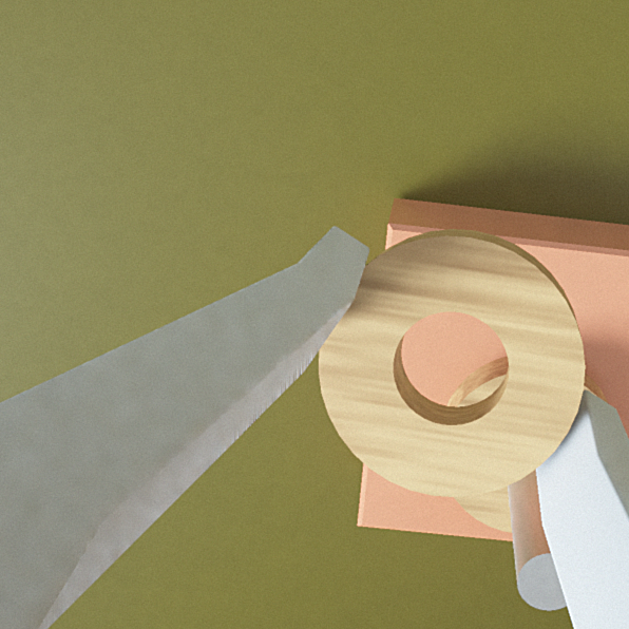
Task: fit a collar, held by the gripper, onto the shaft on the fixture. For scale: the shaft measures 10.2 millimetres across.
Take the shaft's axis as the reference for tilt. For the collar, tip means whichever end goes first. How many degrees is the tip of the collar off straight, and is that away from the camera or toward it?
9.1°, away from the camera

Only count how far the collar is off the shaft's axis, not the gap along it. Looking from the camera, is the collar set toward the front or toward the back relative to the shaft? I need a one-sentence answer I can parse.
It is set toward the front.

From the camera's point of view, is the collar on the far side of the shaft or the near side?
The near side

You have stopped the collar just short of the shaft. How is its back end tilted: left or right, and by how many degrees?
Left, 3.1°

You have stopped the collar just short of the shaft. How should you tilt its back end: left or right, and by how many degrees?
Right, 3.1°

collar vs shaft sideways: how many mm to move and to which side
10.5 mm, right

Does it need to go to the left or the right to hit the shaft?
right
